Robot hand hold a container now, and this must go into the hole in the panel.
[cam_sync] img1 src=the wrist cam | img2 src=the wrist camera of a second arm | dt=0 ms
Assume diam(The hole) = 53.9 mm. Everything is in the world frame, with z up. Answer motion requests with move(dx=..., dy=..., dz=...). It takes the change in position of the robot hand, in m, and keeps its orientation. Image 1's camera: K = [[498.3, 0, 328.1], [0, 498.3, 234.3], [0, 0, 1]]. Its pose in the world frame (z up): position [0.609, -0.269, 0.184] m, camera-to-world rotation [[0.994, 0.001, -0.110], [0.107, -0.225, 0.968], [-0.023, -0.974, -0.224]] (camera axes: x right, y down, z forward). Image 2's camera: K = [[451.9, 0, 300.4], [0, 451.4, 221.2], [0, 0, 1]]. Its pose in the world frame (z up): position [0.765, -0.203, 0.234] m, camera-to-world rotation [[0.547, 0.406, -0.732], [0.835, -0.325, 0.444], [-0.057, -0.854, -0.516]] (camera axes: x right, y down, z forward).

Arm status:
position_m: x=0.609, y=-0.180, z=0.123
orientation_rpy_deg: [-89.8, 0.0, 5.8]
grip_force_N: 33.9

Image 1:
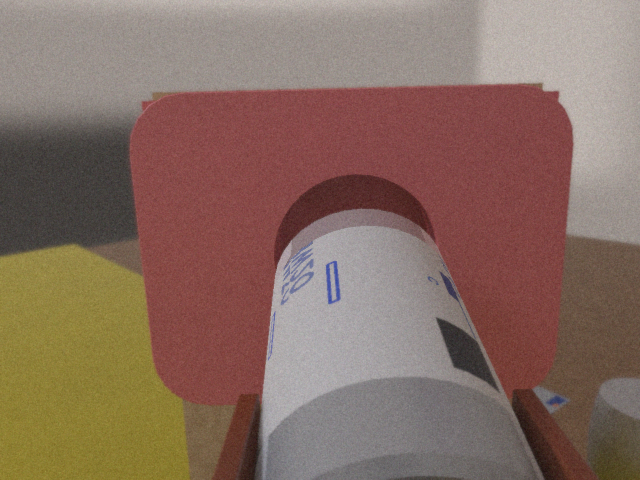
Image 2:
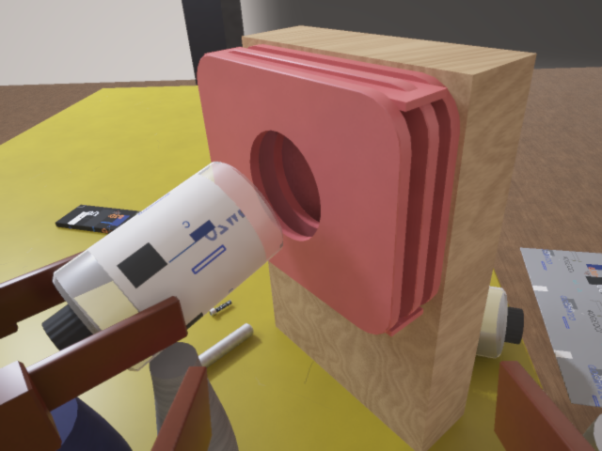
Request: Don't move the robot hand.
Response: move(dx=0.000, dy=0.000, dz=0.000)
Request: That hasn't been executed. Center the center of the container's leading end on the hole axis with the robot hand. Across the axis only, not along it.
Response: move(dx=0.000, dy=0.000, dz=0.002)
